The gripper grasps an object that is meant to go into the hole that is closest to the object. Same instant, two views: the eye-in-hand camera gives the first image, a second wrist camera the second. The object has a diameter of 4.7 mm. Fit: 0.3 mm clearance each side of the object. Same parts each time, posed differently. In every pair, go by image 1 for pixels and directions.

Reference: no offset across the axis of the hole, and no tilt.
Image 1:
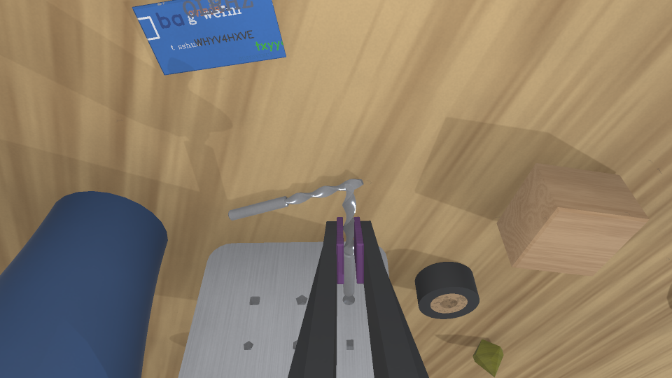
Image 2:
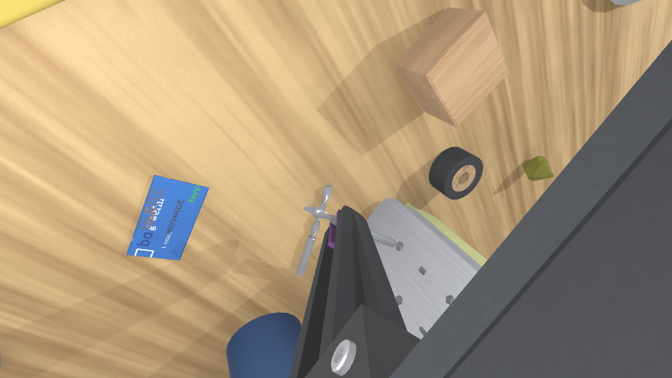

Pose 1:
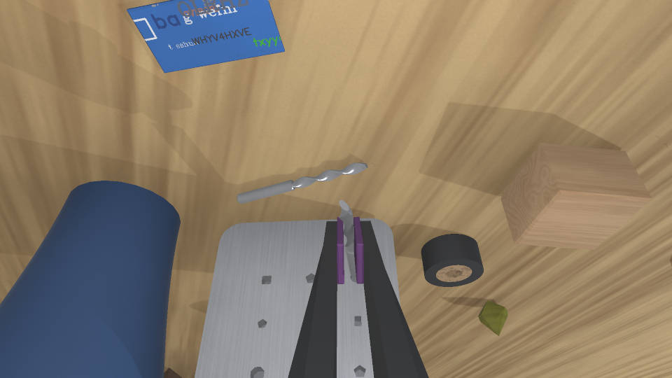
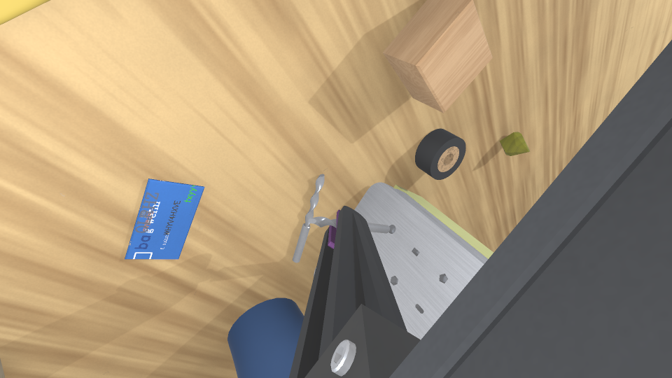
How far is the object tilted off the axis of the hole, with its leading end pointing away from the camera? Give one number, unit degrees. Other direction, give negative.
8

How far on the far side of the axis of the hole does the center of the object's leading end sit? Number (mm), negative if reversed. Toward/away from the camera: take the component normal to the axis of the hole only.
-1.7

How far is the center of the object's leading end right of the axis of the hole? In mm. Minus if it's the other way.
-0.2

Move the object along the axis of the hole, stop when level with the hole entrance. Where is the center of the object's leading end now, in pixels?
(355, 280)

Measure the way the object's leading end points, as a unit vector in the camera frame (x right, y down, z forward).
[0.10, 0.51, 0.85]

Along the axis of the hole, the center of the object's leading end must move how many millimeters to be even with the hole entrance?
6.9 mm
